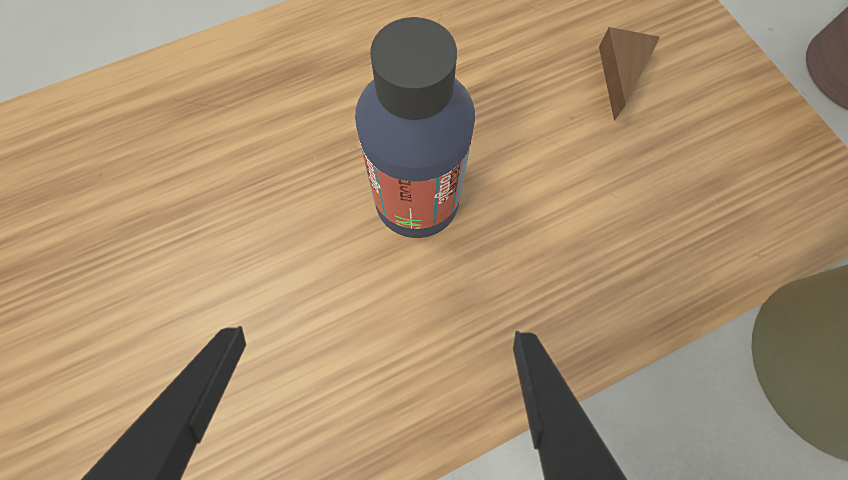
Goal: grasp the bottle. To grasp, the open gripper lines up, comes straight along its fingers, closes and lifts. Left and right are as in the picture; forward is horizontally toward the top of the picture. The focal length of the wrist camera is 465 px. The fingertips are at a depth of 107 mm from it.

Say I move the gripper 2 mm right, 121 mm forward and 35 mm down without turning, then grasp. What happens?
It's held firmly, and lifts cleanly.
